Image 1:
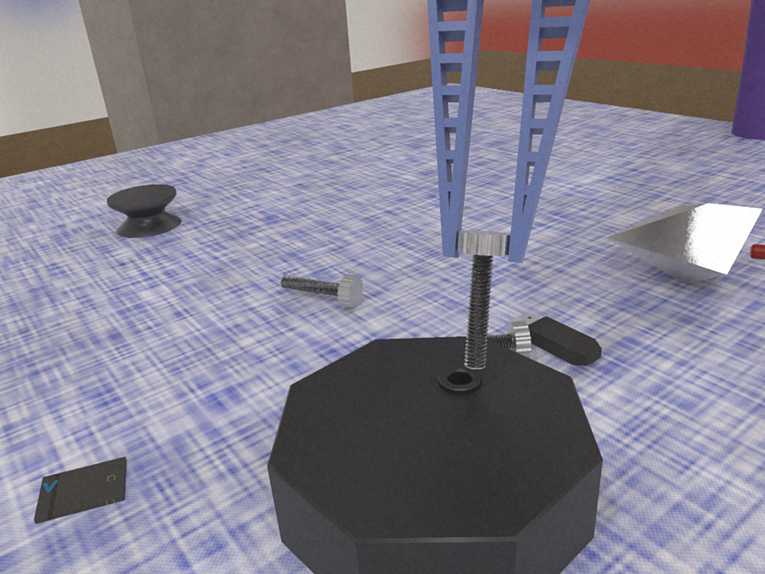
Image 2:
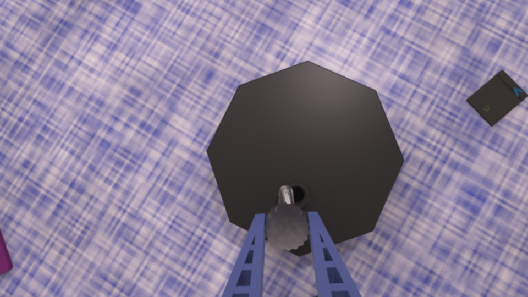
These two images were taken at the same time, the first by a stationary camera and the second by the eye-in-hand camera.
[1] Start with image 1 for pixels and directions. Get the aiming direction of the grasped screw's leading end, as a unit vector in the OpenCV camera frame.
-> [-0.05, 0.99, 0.16]
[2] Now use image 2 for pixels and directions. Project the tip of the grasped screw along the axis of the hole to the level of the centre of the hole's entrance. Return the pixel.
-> (285, 191)
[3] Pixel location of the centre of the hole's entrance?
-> (296, 194)
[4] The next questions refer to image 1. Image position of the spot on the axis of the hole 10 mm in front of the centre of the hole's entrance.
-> (459, 354)
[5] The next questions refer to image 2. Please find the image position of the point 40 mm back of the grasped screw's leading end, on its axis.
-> (286, 221)
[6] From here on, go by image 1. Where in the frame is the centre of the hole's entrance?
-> (459, 376)
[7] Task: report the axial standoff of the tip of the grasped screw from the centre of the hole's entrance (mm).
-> 6.7 mm
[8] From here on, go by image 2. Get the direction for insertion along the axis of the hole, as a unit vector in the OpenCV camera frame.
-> [0.06, 0.12, 0.99]
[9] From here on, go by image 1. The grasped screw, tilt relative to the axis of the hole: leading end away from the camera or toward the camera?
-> Toward
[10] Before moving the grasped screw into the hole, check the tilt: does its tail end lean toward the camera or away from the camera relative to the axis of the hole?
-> Away
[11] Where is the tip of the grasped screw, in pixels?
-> (474, 366)
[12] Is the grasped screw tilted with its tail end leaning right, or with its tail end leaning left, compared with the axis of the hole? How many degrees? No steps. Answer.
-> Right, 4°
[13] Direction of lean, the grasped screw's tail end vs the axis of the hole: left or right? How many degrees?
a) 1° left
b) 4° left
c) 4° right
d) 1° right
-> c
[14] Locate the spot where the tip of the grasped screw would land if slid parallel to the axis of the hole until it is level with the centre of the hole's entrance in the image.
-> (474, 382)
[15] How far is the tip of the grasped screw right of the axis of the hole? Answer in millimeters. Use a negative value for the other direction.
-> 5.4
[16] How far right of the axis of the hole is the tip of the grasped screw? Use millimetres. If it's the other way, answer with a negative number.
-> 5.4
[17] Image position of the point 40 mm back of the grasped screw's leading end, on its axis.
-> (482, 258)
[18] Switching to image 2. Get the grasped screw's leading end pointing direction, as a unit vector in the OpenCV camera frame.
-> [0.05, -0.20, 0.98]
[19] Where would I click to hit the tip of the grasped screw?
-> (285, 192)
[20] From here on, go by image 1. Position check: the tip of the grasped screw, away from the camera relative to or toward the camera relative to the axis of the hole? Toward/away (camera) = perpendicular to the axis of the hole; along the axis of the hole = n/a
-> Toward
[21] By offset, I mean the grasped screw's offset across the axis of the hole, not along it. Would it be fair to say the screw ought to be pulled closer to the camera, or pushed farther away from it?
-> pushed
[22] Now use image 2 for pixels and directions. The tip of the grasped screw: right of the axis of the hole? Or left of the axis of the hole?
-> Left
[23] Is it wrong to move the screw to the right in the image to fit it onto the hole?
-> No
